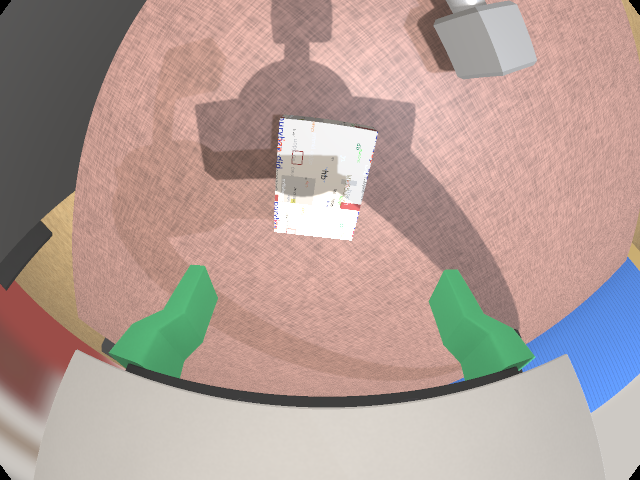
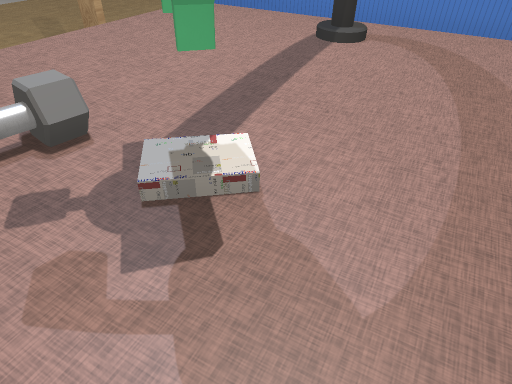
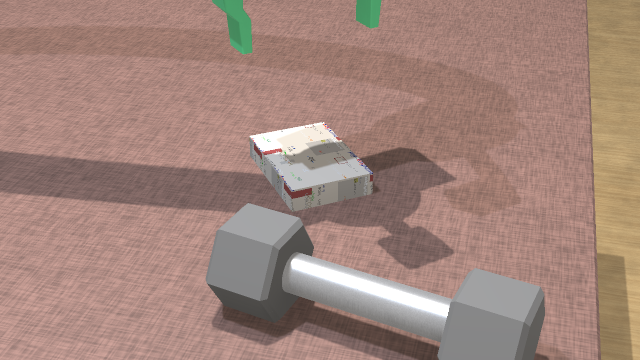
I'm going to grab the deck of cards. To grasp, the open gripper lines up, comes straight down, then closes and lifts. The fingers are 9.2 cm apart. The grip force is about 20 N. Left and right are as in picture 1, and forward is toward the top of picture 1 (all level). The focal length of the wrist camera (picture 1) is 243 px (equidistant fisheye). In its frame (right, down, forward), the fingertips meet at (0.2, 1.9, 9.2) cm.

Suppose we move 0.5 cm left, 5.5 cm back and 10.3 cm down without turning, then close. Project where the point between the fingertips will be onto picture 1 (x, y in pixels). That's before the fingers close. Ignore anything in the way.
(317, 240)

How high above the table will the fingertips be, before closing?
0.9 cm

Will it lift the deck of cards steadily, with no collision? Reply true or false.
false
